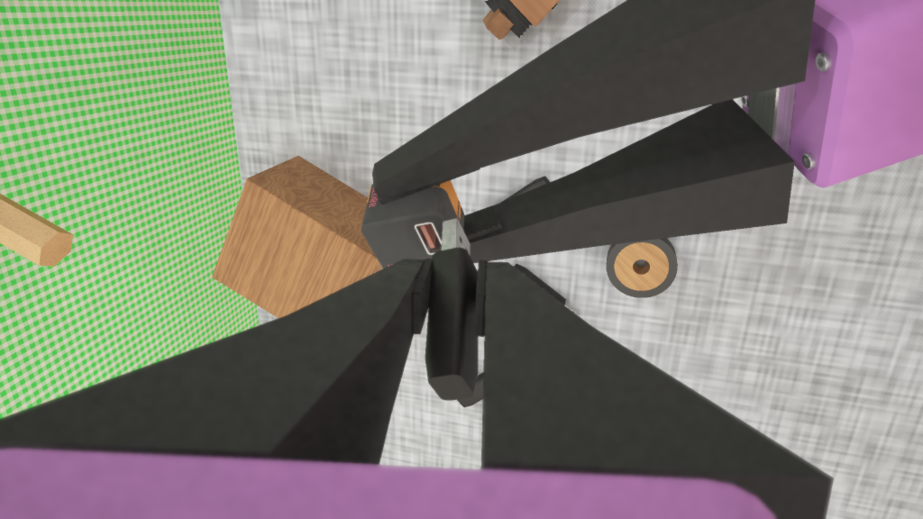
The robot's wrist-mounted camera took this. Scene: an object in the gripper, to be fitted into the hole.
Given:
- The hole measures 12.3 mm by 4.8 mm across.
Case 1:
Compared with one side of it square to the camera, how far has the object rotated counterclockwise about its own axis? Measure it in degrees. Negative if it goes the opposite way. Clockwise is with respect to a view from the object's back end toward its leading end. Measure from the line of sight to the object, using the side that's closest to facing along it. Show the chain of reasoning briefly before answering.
Across its leading end, its midline runs from (449, 234) to (464, 231)
Square to the camera, that would run from (449, 232) to (464, 233)
So it's rolled about 21° counterclockwise
So: 21
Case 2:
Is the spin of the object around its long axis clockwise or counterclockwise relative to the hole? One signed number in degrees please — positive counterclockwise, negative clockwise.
2
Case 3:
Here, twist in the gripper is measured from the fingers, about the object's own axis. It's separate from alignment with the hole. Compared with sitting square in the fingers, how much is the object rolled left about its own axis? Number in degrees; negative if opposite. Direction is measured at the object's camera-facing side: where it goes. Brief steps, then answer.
Across its leading end, its midline runs from (449, 234) to (464, 231)
Square in the fingers, that would run from (449, 232) to (464, 233)
So it's rolled about 18° left
So: 18
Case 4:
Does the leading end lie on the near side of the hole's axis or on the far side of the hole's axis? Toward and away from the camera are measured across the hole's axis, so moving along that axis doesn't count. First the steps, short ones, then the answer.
Leading end at (456, 232), hole at (430, 238)
Gap along the axis ≈ 1.1 mm
Pushed straight in, it lands at (457, 230)
Its miss has a component of 11.1 px to the near side
Scale that way ≈ 2.34 px/mm
Offset = 11.1 / 2.34 = 4.7 mm
So: near side
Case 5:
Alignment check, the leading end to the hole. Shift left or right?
left
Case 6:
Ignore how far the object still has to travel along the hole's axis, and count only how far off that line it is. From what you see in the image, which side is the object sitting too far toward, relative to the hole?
The right
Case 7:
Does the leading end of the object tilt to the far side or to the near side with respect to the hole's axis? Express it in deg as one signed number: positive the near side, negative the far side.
1
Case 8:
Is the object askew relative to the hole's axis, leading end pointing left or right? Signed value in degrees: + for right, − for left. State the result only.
-2
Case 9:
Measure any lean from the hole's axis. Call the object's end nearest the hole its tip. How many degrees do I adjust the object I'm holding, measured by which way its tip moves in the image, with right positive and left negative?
2°
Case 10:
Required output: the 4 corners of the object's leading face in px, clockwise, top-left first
(442, 220), (457, 217), (470, 244), (456, 247)
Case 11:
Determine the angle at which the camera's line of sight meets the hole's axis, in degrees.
46
